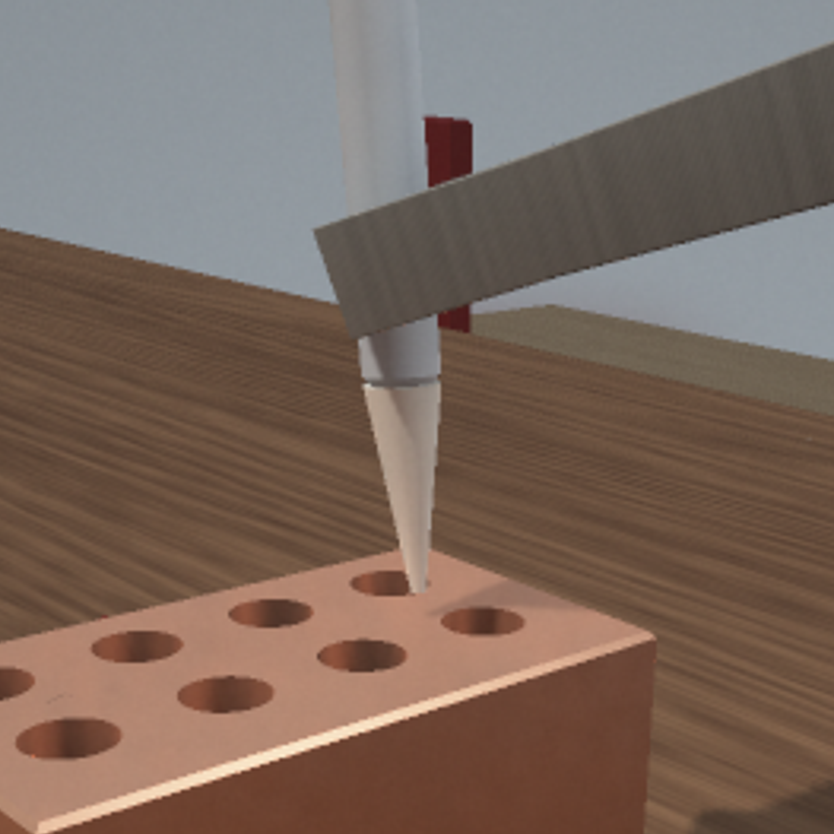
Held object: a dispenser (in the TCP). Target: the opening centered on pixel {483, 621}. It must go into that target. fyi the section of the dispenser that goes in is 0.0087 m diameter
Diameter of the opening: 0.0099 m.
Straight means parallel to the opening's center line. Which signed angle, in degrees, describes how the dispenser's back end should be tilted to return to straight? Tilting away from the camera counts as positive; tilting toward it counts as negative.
-6°
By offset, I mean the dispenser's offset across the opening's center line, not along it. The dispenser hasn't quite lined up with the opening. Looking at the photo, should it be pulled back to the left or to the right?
It should be pulled back to the right.
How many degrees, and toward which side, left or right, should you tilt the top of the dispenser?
4 degrees, right
